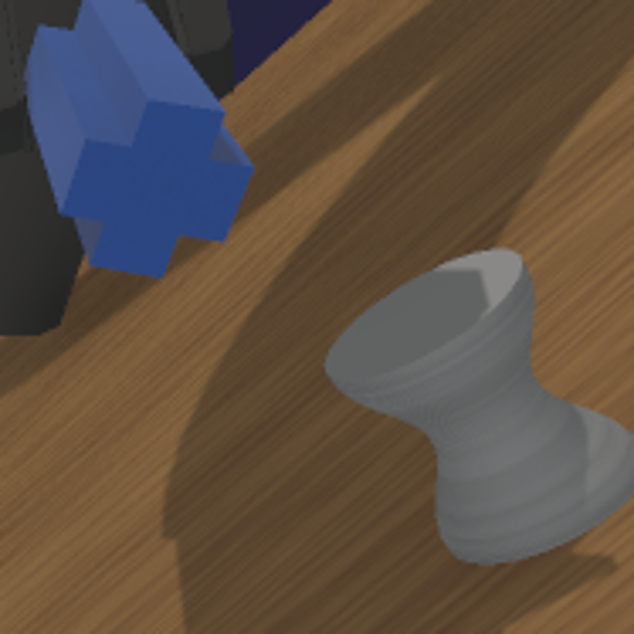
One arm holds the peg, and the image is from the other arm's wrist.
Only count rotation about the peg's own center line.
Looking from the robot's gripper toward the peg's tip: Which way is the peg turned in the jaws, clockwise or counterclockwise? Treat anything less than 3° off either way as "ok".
Counterclockwise
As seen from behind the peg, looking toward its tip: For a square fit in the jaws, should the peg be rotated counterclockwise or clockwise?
Clockwise
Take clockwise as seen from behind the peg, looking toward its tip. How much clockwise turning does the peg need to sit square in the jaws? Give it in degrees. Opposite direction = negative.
25
